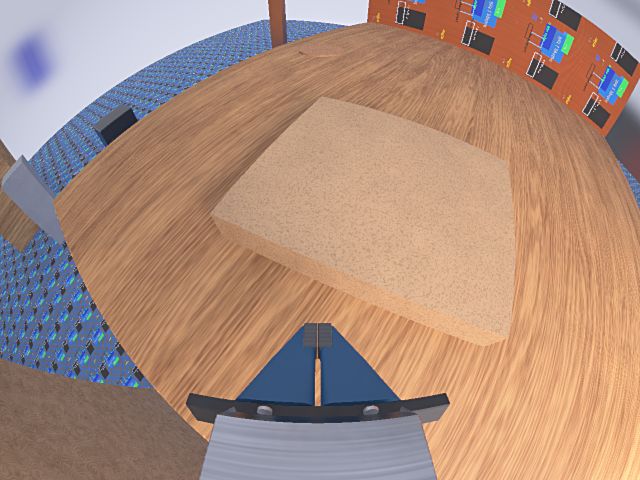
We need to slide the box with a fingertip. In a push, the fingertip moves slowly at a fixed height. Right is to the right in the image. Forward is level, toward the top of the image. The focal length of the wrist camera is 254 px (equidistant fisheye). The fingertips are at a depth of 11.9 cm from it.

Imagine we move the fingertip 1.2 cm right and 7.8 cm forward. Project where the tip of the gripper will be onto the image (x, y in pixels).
(336, 204)

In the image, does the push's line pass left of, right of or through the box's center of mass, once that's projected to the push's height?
Left of it

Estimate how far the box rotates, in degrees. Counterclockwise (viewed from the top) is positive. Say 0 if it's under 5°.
-12
